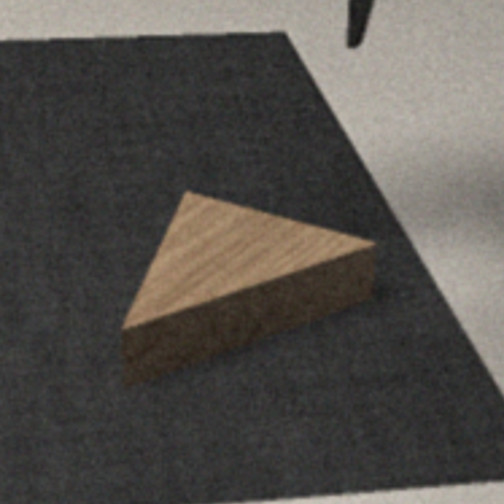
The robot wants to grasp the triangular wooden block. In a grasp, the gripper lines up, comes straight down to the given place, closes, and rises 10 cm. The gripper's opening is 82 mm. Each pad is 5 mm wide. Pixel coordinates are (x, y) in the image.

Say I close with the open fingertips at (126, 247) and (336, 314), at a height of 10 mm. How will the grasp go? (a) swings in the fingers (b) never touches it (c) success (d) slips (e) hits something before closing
c
